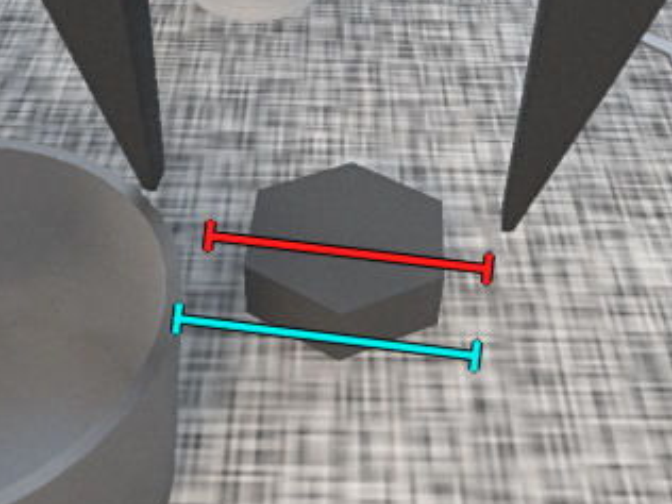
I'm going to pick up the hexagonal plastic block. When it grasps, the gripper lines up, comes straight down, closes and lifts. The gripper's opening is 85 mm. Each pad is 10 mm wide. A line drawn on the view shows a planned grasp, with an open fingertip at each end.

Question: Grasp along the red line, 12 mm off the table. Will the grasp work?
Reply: Yes.
